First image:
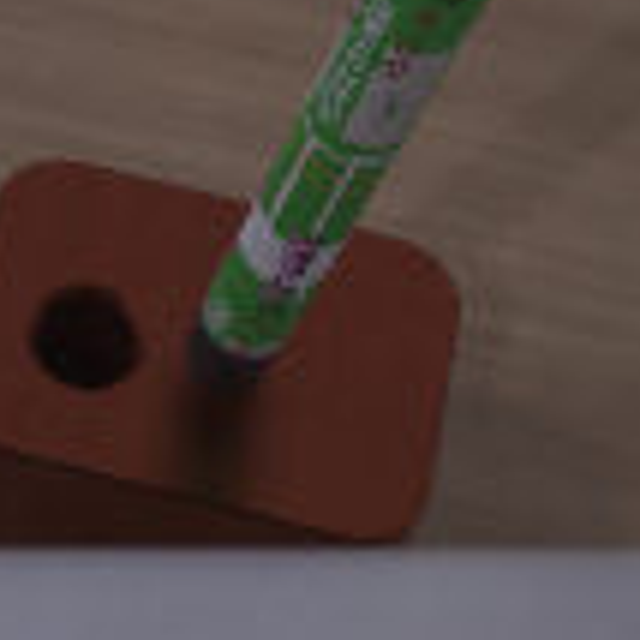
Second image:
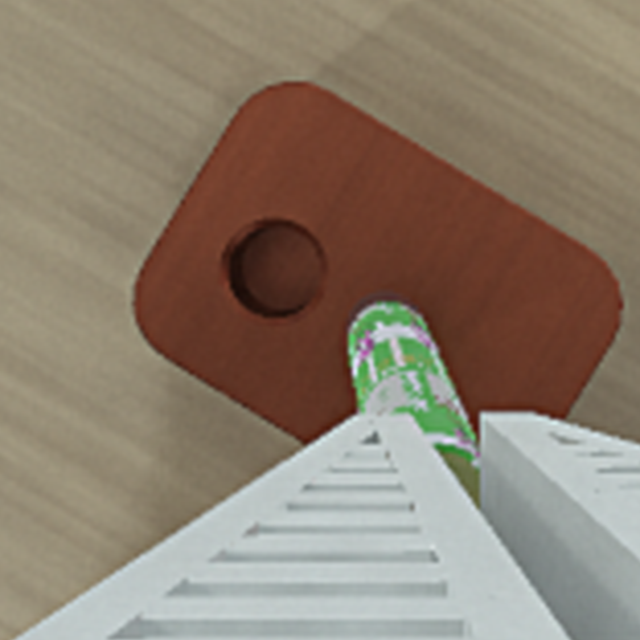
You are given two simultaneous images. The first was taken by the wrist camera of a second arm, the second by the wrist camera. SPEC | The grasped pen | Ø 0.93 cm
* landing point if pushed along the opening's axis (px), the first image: (223, 360)
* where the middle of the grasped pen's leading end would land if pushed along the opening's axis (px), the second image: (384, 328)
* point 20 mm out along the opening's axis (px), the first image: (106, 243)
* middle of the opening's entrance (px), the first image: (87, 337)
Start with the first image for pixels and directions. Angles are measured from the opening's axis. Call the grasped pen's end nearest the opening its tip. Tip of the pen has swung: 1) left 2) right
1
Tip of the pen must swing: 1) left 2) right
2
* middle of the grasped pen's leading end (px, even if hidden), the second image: (384, 328)
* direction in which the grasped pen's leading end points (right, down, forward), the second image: [0.01, -0.11, 0.99]
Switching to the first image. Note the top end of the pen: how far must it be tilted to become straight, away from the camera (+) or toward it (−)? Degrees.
4°
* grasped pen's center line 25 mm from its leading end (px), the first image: (278, 259)
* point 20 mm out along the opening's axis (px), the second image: (265, 275)
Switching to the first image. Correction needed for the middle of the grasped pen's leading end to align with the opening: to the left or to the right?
left
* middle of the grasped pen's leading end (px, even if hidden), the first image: (224, 357)
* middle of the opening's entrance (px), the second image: (273, 272)
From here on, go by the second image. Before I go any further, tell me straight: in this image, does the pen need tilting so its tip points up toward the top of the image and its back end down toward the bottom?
No
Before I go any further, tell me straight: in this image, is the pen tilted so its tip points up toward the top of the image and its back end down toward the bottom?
Yes
